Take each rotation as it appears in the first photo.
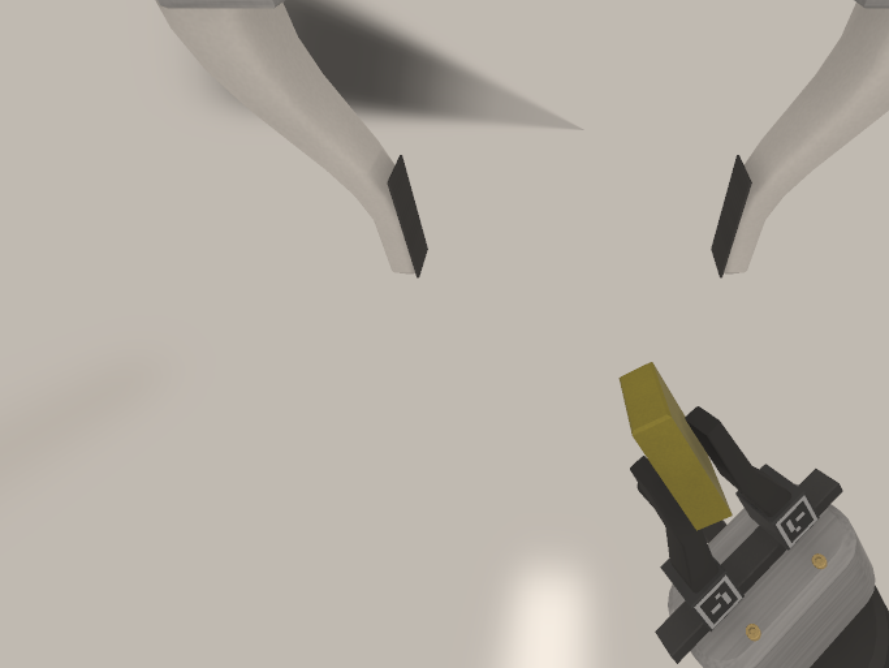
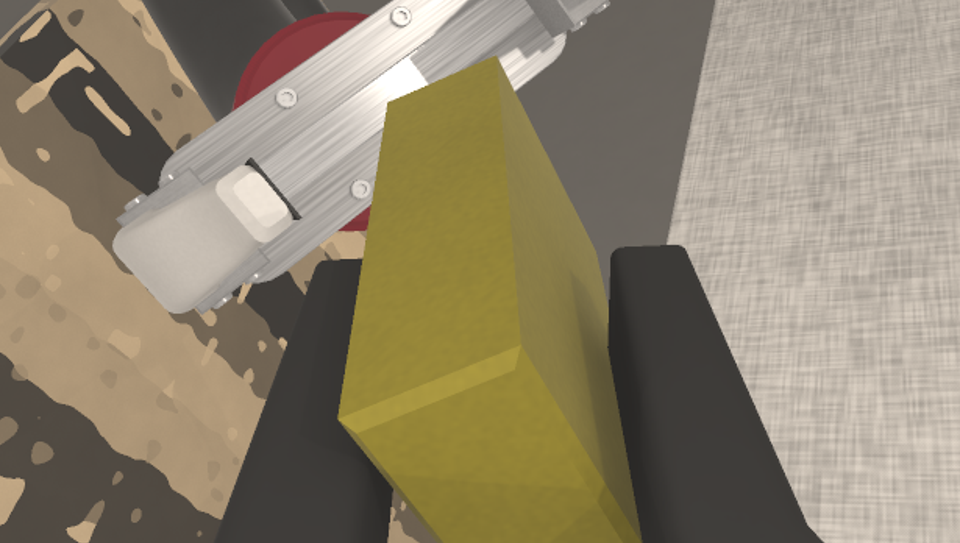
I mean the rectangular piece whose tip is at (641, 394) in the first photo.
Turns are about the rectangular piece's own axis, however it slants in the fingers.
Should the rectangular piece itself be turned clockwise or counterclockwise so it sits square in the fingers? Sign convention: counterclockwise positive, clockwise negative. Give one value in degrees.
23
